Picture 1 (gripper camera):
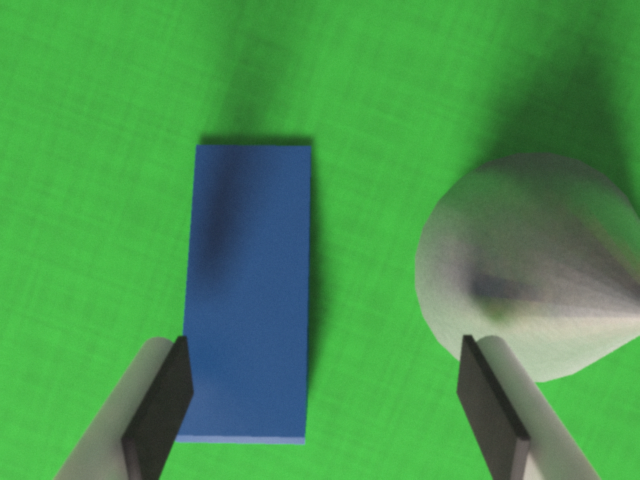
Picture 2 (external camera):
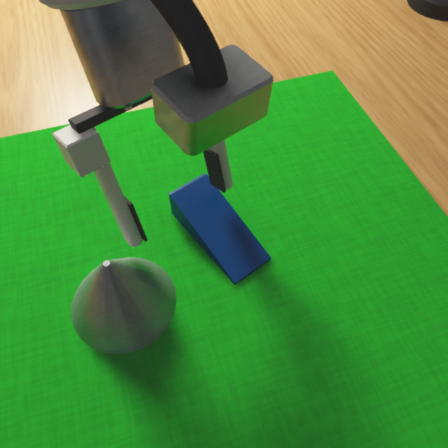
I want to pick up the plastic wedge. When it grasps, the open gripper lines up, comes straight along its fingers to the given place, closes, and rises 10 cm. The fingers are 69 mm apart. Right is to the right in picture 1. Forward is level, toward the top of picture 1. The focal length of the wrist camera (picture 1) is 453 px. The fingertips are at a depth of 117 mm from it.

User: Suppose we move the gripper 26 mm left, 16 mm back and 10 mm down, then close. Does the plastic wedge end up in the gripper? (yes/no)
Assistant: yes

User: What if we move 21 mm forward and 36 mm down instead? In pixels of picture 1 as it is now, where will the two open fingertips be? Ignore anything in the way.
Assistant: (221, 264) and (428, 263)

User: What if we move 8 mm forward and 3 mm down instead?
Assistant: (193, 331) and (456, 330)

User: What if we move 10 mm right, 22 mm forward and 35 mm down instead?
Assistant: (250, 262) and (459, 260)

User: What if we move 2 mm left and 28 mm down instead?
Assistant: (209, 333) and (425, 332)
